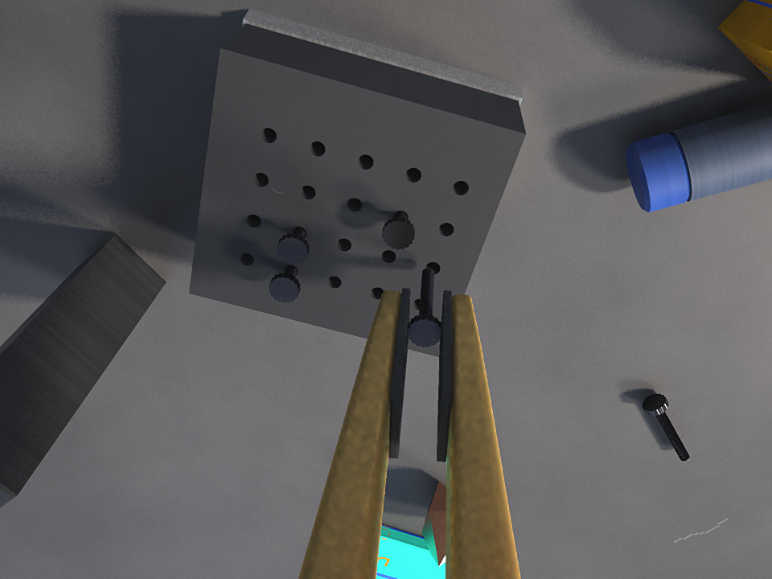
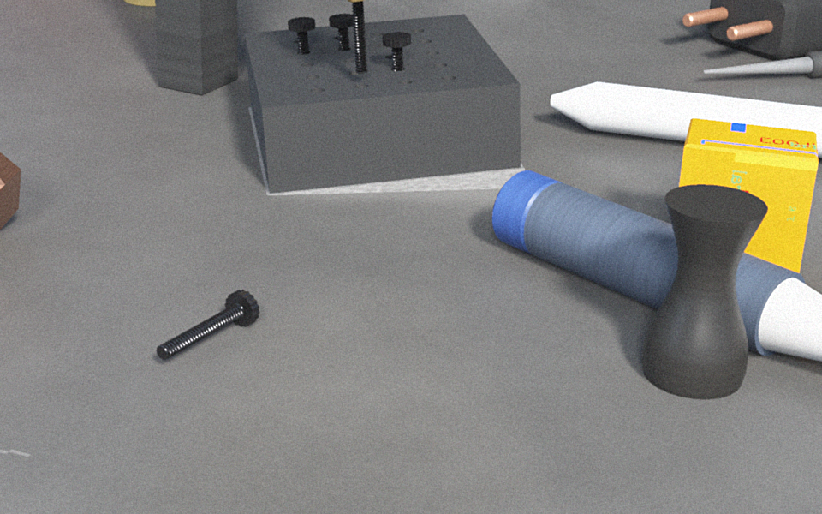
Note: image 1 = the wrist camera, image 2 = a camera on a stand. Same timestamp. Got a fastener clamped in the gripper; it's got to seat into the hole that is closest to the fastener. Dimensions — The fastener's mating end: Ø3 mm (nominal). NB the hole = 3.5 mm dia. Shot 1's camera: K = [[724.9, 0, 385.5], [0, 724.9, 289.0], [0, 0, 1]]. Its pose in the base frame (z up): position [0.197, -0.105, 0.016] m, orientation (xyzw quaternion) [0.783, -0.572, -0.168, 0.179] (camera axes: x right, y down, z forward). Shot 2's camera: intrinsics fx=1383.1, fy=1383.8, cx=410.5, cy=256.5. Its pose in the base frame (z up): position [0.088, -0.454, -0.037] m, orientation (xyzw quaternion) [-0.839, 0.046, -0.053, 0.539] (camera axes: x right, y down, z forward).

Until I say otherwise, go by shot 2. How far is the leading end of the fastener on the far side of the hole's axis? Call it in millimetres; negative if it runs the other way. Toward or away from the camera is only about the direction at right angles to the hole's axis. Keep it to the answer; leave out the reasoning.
1.2
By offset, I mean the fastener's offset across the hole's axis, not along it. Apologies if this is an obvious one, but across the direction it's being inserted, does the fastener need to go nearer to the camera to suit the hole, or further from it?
nearer
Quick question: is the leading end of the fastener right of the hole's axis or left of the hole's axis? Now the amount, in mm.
0.3 mm right
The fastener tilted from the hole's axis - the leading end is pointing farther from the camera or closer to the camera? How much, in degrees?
0 degrees
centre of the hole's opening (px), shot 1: (432, 268)
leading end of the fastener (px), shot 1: (428, 272)
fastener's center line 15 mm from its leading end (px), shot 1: (426, 308)
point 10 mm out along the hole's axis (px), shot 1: (431, 291)
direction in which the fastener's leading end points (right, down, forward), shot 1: [0.08, -0.54, 0.84]
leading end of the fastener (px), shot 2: (361, 71)
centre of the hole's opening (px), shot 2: (361, 86)
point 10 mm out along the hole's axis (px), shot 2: (359, 46)
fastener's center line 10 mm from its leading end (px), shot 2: (359, 31)
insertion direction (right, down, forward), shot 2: [0.04, 0.90, 0.43]
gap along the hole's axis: 3.3 mm
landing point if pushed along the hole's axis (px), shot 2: (362, 84)
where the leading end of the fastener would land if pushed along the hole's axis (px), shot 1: (428, 265)
